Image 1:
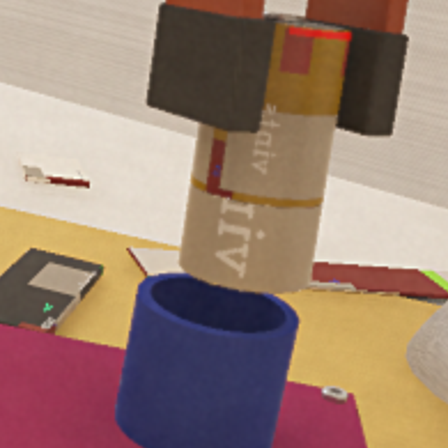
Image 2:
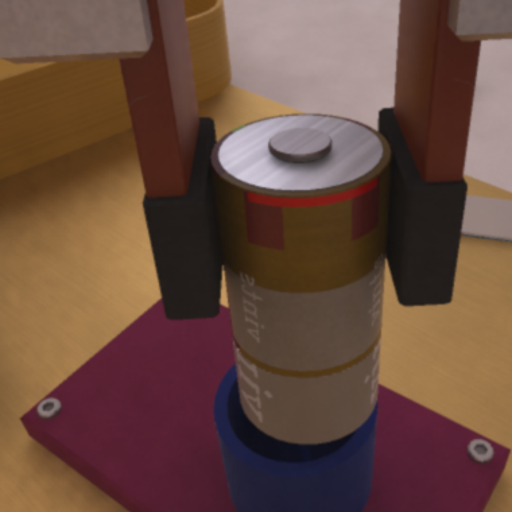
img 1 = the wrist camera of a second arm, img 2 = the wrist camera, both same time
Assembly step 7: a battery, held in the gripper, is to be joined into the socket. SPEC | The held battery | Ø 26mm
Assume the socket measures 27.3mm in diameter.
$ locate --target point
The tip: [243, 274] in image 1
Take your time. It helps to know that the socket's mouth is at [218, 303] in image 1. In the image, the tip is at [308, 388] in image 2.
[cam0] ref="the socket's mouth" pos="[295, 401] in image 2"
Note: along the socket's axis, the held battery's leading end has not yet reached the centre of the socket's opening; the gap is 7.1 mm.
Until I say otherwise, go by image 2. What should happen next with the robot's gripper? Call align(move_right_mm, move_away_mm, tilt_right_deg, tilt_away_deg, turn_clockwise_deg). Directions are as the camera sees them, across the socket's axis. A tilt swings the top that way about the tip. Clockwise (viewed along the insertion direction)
align(-2.7, 2.6, 0, -5, 0)
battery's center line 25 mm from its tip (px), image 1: [262, 149]
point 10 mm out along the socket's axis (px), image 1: [227, 256]
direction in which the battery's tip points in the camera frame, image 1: [-0.13, 0.98, 0.15]
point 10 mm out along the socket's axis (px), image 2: [293, 369]
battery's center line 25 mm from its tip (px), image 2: [305, 285]
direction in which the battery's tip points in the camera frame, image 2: [0.03, 0.81, 0.59]
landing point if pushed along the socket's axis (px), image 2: [309, 411]
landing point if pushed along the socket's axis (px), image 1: [236, 307]
